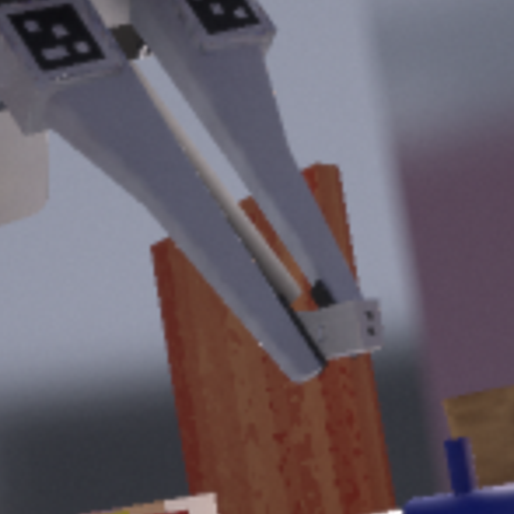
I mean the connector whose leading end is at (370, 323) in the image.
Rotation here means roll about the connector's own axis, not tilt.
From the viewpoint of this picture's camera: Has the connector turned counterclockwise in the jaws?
No

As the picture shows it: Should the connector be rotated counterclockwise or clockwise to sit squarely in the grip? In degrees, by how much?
18.1° counterclockwise
